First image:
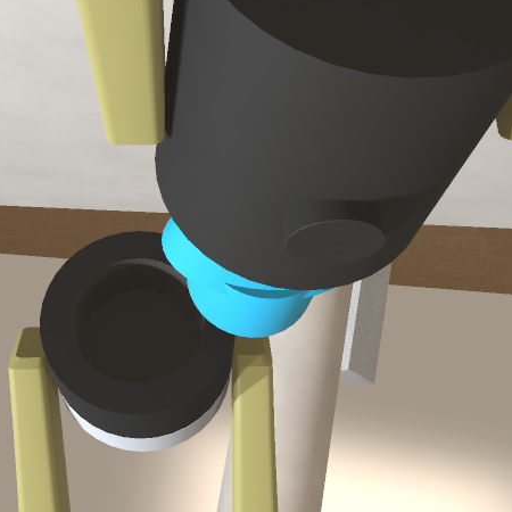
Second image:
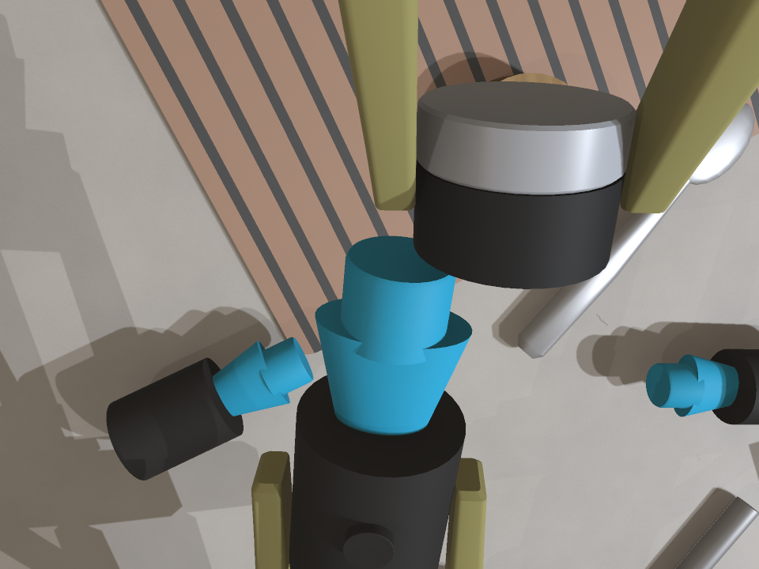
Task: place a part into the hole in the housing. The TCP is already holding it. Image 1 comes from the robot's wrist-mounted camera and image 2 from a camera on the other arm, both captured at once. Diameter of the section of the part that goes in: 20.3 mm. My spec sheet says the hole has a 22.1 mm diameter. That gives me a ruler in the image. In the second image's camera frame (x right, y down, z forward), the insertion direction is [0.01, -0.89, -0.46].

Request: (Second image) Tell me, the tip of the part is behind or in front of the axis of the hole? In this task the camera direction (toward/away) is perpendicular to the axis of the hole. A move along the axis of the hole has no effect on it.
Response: behind
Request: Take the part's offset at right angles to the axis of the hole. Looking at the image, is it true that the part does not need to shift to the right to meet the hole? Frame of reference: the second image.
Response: No
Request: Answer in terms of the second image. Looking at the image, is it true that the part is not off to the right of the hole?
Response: Yes
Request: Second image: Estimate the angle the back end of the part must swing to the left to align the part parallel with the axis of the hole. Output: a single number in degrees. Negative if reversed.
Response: -5
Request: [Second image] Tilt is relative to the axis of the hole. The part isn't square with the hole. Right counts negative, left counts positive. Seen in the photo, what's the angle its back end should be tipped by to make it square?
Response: -5°
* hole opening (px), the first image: [137, 318]
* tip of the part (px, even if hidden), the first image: [248, 280]
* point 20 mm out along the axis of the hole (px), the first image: [131, 267]
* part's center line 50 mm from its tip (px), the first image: [315, 101]
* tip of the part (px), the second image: [401, 257]
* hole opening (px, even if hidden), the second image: [509, 244]
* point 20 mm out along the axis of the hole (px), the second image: [498, 343]
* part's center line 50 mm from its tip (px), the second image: [375, 465]
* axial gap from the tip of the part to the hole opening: 5.1 mm
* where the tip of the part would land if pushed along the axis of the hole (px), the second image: [402, 231]
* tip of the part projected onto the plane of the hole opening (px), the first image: [246, 293]
